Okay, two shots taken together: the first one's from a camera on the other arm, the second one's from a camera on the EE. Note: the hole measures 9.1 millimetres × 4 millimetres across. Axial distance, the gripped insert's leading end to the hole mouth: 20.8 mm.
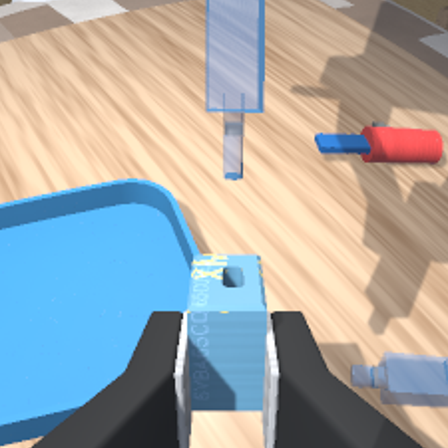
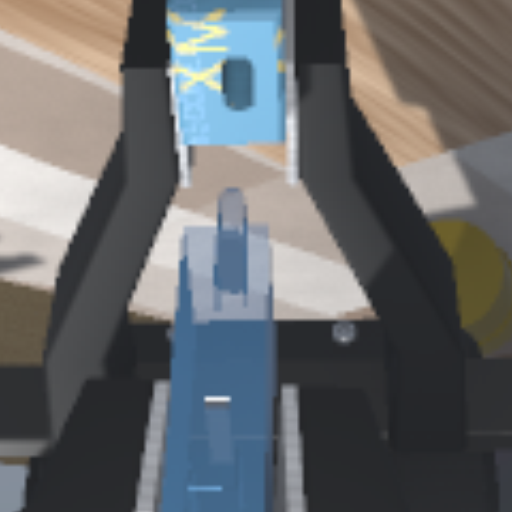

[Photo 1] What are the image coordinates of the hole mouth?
(232,276)
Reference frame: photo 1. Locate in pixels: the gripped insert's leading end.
(233,176)
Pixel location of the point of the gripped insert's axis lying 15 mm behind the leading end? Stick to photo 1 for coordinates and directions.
(233,89)
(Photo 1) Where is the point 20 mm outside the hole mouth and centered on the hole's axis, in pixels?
(233,176)
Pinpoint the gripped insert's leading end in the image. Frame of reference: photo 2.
(233,214)
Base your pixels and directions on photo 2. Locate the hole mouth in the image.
(237,84)
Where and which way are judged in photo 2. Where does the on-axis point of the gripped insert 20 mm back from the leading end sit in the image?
(228,335)
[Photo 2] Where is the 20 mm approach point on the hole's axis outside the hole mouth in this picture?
(233,196)
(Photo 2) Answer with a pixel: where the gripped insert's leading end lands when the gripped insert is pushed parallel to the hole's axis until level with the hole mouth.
(238,97)
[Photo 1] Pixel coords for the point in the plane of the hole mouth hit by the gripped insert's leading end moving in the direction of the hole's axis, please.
(232,282)
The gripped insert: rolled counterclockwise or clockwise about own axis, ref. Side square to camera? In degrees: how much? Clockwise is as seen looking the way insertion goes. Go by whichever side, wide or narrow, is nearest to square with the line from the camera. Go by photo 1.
1.2° counterclockwise
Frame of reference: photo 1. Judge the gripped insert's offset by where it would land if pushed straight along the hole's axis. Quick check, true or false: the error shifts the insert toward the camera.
True
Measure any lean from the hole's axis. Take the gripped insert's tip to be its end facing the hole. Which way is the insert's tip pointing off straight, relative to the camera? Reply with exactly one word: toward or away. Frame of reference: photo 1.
toward
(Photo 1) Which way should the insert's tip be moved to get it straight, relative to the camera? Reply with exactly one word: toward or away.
away
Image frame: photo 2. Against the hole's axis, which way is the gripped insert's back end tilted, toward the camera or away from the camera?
toward
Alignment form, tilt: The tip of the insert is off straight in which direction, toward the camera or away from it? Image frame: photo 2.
The tip is off straight by 7.5° away from the camera.
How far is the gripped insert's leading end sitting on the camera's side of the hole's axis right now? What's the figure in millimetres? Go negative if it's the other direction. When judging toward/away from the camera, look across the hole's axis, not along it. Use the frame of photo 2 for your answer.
-2
